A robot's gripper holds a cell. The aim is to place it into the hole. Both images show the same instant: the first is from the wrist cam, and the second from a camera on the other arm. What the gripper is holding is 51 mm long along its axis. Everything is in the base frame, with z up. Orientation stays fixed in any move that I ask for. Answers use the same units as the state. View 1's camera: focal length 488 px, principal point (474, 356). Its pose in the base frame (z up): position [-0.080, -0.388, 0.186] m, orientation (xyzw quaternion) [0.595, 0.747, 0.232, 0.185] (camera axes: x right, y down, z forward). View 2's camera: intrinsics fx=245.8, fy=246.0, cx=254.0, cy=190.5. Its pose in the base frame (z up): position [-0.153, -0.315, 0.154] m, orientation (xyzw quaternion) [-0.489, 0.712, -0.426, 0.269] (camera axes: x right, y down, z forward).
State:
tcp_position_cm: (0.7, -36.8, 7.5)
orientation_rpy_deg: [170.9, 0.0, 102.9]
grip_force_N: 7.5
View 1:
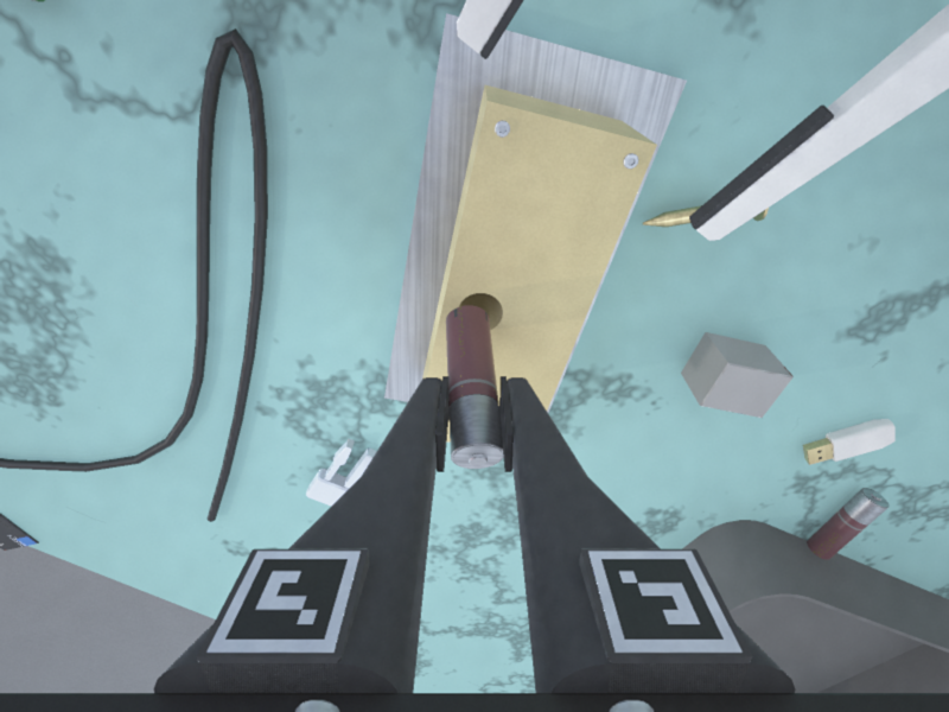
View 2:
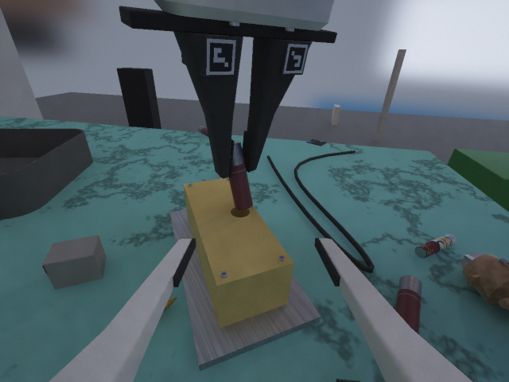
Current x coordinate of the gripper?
0.7 cm

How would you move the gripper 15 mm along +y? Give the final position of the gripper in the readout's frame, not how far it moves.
(0.7, -35.3, 7.5)

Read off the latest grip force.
7.5 N
